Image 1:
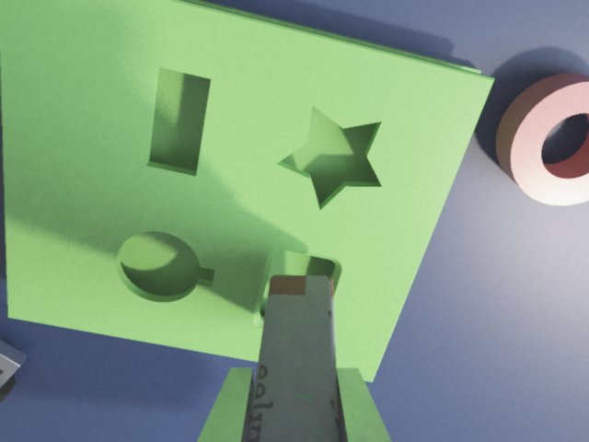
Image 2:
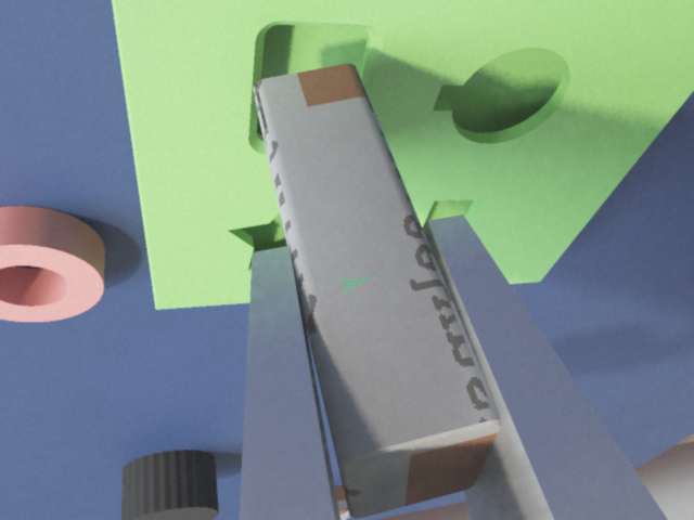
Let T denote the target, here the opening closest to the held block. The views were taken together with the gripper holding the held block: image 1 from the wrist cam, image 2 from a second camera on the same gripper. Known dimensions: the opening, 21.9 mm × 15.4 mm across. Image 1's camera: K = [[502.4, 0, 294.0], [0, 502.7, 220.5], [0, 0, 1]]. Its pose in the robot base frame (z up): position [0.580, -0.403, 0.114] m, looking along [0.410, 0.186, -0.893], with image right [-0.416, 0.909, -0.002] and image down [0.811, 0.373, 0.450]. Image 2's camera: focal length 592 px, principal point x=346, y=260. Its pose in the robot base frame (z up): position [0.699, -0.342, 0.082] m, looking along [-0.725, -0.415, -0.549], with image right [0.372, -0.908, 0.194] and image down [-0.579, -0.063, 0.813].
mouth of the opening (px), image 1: x=296, y=294
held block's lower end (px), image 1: x=301, y=310
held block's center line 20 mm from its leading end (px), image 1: x=298, y=375
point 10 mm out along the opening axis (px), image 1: x=296, y=320
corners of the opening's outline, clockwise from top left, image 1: x=275, y=251, x=338, y=264, x=315, y=334, x=257, y=323
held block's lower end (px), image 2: x=311, y=129
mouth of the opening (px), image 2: x=311, y=95
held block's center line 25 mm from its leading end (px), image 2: x=352, y=263
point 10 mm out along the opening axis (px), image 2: x=323, y=141
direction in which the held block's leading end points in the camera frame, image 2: [-0.23, -0.78, 0.58]
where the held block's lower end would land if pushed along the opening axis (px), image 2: x=304, y=98
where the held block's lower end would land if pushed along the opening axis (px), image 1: x=301, y=293

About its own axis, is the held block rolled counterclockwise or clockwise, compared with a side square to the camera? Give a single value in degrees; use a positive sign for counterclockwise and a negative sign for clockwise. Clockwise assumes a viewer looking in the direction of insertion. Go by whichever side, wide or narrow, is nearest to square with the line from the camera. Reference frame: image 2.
-8

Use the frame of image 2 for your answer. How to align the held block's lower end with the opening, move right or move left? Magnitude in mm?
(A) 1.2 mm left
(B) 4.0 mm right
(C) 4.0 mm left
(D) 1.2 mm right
D

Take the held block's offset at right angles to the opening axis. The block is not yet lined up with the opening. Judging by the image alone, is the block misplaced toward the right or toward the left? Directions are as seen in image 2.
Toward the left

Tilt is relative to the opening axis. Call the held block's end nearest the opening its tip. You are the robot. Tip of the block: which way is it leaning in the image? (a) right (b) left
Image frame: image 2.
b

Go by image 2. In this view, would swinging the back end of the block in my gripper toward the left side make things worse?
No

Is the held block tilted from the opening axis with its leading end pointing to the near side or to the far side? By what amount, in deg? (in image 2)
2° to the far side

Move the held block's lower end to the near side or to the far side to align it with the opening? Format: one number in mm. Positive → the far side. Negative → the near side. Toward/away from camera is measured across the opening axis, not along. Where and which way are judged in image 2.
-0.2

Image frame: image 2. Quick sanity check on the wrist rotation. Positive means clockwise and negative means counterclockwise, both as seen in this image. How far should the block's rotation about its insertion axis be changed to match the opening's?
13°

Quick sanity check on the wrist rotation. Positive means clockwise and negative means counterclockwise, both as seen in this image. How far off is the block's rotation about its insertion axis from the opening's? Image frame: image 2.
-13°

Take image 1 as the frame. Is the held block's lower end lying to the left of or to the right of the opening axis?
right
